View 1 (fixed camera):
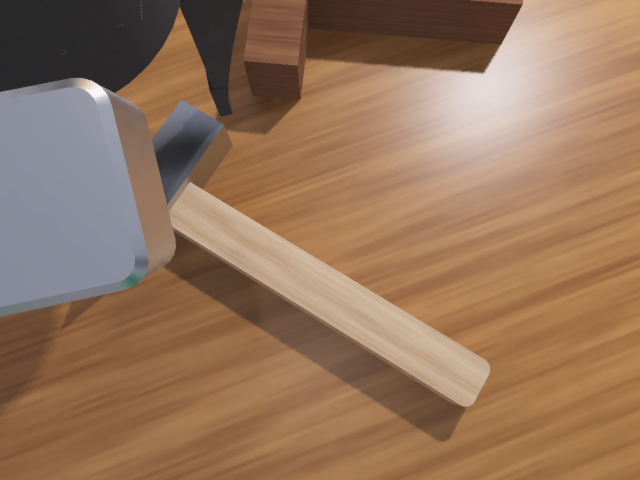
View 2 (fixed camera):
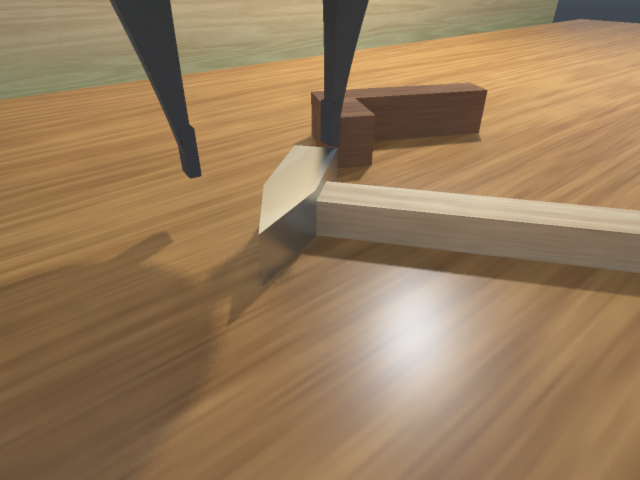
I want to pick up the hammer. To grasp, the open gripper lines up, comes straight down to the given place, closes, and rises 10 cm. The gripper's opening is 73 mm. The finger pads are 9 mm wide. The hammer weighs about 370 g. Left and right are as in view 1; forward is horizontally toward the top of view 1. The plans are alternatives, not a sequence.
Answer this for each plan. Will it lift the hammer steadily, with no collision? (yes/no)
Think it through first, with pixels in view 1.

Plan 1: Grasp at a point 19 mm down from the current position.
Open fingertips: (79, 155) and (224, 124)
Their height above the table: 4 mm
Way in: clear.
The fingers overlap it by 20 mm from their tips.
They meet a corner or a slope.
That's too steep for friction to hold.
Answer: no

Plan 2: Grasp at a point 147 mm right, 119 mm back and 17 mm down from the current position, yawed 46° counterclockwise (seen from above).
Open fingertips: (427, 466) and (503, 317)
Their height above the table: 6 mm
Way in: clear.
The fingers overlap it by 12 mm from their tips.
Width at the pads: 21 mm
Once gripped, the pads press on it head-on.
Weight: about 370 g
Center of mass: (178, 196), 157 mm horizontally from the middle of where it's gripped
That's more twist than the pads can resist.
Answer: no
